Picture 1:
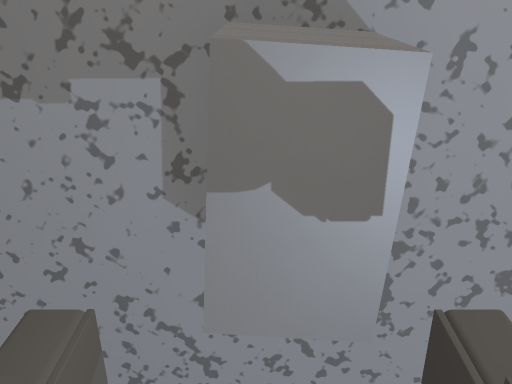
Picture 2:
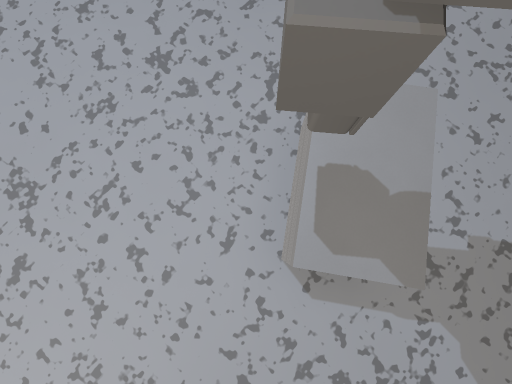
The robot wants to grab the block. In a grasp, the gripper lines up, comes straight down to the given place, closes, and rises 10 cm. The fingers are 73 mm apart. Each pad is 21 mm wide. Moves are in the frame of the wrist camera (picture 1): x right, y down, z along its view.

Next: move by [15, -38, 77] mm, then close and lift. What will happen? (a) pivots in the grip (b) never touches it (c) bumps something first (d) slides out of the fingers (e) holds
e
